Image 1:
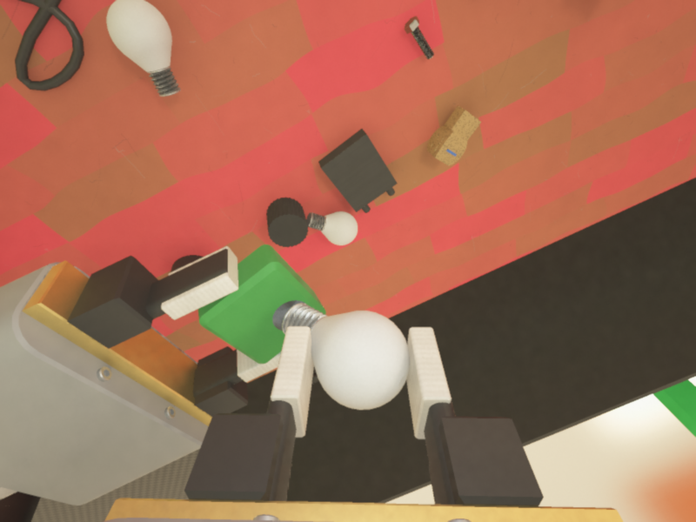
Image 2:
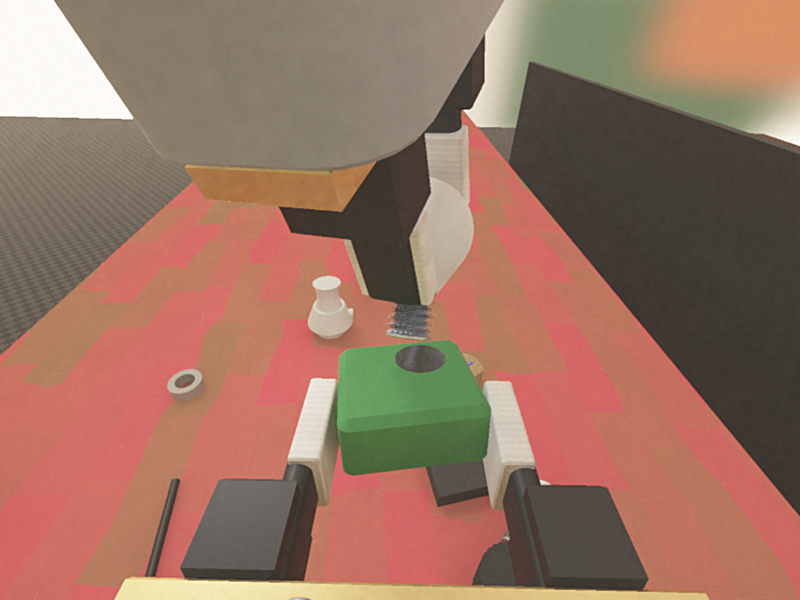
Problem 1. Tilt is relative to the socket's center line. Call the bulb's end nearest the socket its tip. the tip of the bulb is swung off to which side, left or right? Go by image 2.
left
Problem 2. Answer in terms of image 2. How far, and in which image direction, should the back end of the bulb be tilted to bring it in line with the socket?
7° to the left
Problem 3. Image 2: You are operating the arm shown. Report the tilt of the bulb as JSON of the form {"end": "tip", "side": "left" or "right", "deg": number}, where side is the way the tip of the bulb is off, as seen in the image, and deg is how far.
{"end": "tip", "side": "left", "deg": 7}
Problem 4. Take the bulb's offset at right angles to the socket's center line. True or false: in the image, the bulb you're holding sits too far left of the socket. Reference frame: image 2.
True
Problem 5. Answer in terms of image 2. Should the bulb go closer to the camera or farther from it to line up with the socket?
Closer
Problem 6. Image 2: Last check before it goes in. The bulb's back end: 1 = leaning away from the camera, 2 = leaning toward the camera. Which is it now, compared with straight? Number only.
1
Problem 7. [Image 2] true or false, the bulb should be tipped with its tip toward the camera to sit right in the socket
false
